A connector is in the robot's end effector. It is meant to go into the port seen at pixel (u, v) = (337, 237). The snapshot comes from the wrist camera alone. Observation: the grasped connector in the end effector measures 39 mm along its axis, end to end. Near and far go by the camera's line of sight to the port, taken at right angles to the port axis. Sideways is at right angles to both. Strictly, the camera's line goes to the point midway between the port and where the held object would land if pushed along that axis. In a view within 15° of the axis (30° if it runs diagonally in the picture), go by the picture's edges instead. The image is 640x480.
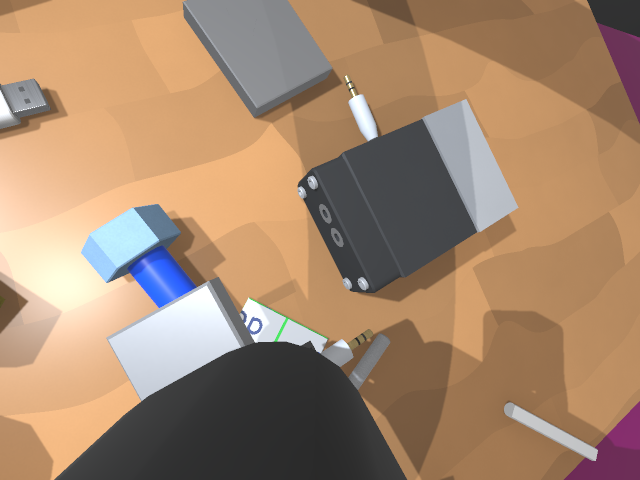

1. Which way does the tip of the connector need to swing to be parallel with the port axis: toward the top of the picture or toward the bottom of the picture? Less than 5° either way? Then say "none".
none
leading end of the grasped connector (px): (371, 331)
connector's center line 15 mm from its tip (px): (344, 349)
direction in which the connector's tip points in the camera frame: [0.83, -0.43, 0.36]
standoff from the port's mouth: 4.6 mm
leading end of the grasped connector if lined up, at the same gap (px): (328, 241)
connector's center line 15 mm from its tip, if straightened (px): (344, 349)
